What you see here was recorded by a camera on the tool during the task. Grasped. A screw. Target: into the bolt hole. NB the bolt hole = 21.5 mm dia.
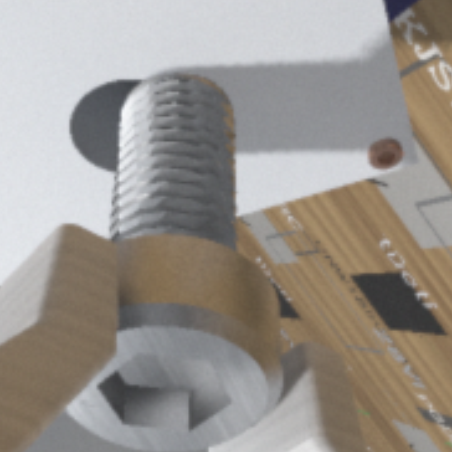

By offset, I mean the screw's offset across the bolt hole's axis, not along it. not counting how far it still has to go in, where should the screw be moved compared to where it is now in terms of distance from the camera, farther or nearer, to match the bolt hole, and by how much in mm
farther, 3.1 mm
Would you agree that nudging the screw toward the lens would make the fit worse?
Yes
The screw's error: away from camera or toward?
Toward the camera.
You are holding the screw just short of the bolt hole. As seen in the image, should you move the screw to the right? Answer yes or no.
No
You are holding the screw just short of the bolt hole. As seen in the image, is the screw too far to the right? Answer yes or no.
Yes
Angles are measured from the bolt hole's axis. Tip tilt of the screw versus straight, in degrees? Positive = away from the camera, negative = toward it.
+4°
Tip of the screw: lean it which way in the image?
Left
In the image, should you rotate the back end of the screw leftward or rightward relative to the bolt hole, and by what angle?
Rightward, 4°
